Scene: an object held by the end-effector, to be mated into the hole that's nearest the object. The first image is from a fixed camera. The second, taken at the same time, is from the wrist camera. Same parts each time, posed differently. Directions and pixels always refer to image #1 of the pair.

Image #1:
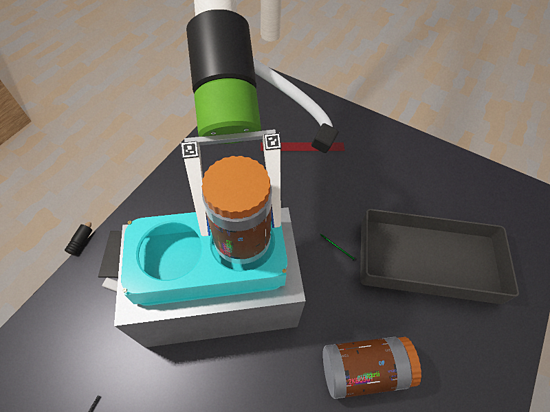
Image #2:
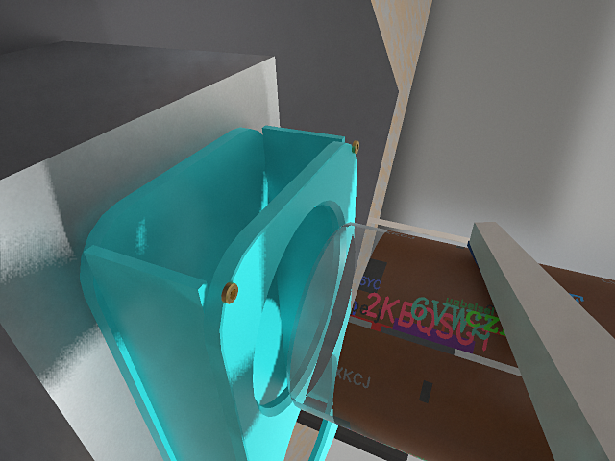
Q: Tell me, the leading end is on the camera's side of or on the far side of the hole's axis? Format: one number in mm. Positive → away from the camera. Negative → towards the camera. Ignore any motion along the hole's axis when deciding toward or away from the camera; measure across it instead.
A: 0.0
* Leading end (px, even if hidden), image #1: (242, 238)
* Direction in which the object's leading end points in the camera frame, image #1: [-0.02, 0.52, 0.85]

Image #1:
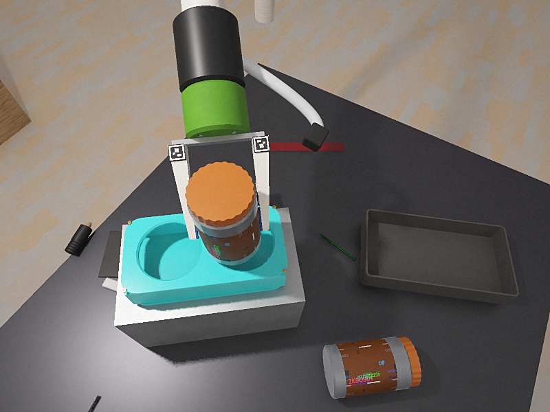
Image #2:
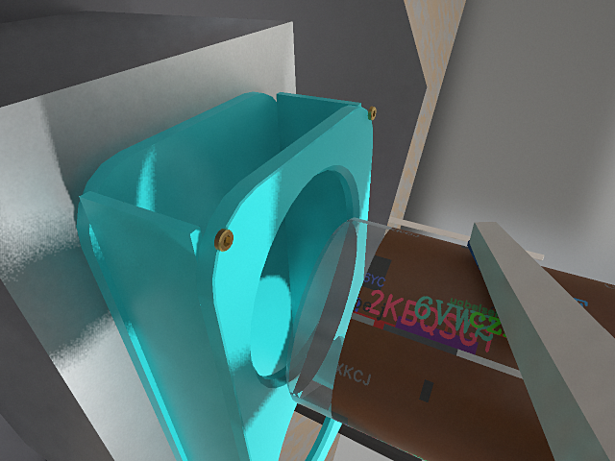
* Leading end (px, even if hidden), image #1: (233, 239)
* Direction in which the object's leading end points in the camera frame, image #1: [0.01, 0.47, 0.88]

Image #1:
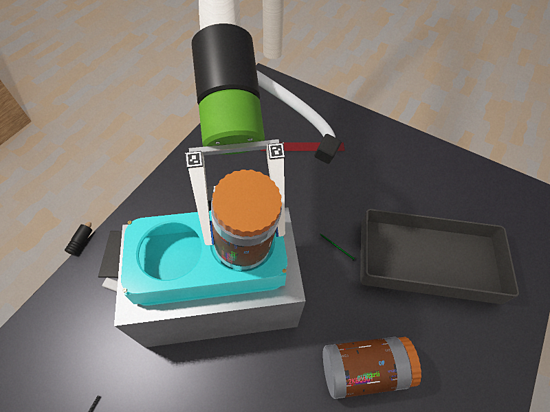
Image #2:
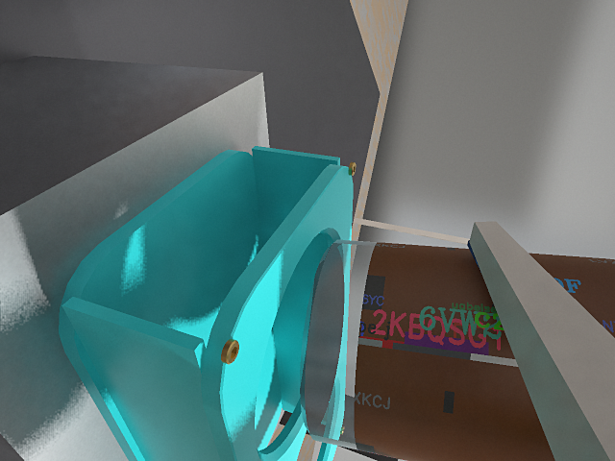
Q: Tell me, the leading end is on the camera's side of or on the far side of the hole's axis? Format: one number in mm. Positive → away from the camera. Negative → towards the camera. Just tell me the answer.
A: -4.5
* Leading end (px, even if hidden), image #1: (242, 242)
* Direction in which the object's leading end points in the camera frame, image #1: [-0.11, 0.43, 0.89]
